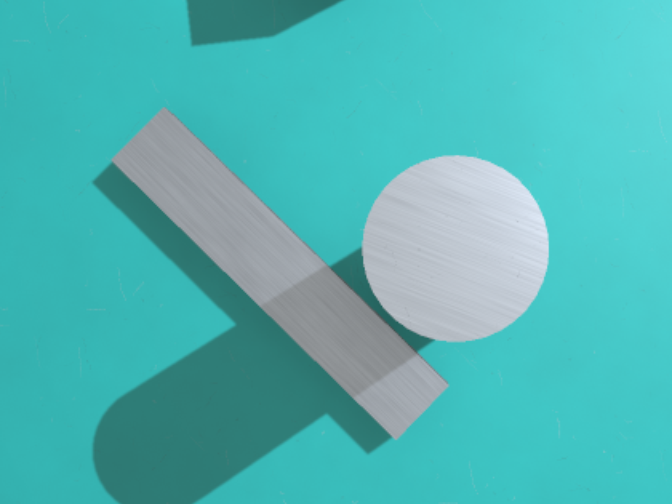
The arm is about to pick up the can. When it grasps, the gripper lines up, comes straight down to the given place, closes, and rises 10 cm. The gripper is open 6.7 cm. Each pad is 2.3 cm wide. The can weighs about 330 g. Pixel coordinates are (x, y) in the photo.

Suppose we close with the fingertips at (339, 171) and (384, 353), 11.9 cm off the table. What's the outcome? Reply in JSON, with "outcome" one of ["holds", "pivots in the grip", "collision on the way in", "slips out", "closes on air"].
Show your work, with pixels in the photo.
Way in: clear.
The fingers overlap it by 0.3 cm from their tips.
They meet a corner or a slope.
That's too steep for friction to hold.
Answer: {"outcome": "slips out"}
